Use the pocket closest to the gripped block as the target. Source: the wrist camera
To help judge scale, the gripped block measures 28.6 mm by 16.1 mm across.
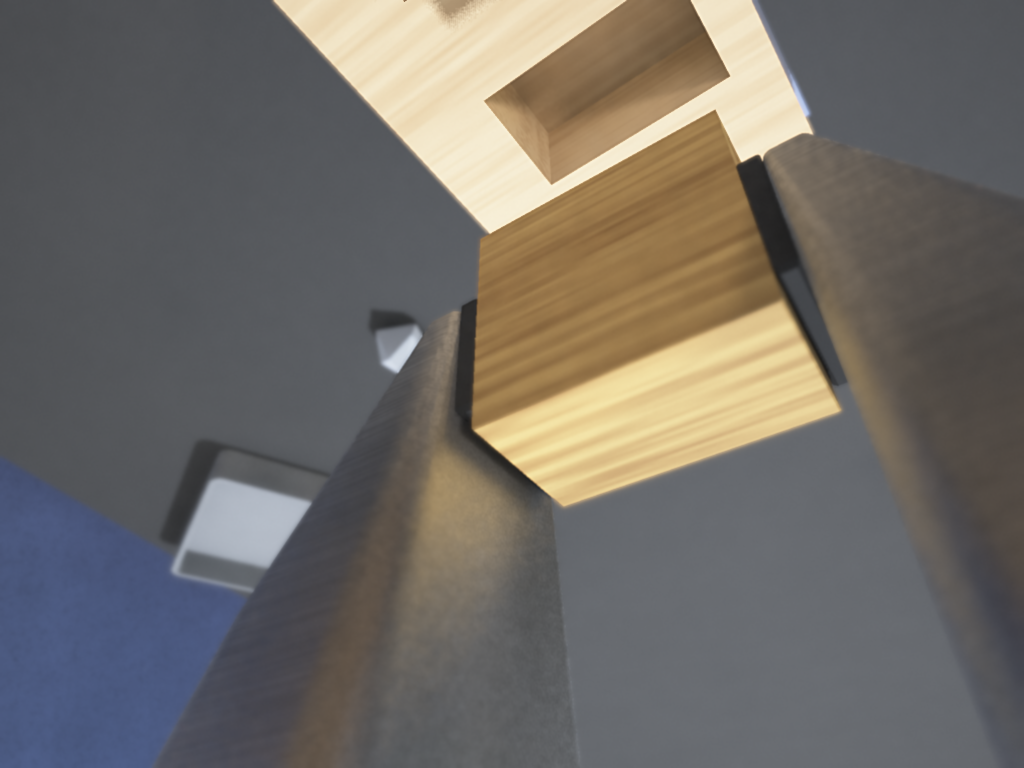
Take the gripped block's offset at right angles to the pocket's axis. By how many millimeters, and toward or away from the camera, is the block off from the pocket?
0.8 mm away from the camera.
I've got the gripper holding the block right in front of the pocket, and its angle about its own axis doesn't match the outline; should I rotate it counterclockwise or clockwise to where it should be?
Rotate it 2° counterclockwise.
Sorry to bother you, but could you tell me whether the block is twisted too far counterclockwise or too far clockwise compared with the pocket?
Clockwise
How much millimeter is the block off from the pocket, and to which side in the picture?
0.6 mm to the left
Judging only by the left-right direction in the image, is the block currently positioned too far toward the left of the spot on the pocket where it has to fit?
Yes
